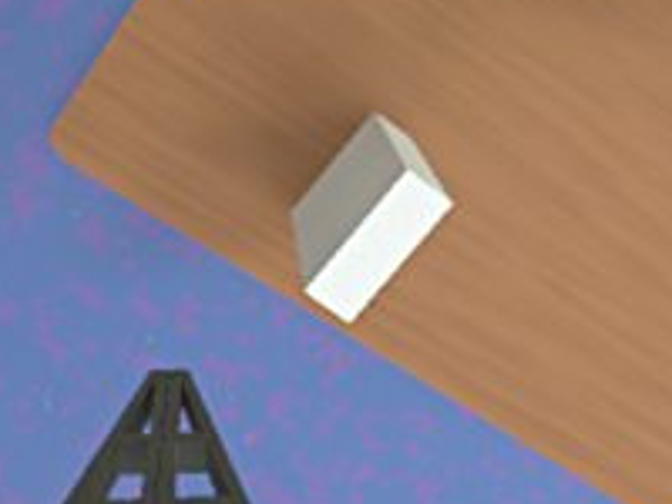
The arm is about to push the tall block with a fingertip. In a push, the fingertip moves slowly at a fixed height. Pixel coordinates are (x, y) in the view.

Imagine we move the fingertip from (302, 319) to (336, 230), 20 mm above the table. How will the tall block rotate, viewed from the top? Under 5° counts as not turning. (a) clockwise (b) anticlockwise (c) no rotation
c
